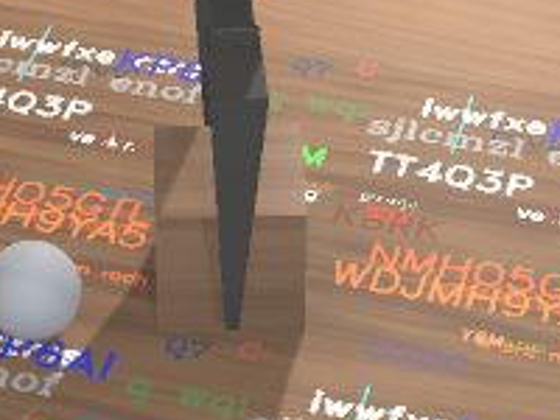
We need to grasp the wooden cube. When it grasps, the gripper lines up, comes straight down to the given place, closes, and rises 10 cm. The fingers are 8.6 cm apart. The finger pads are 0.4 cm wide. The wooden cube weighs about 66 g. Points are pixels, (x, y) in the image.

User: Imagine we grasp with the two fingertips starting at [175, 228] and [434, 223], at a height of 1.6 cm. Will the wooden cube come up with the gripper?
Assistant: No.
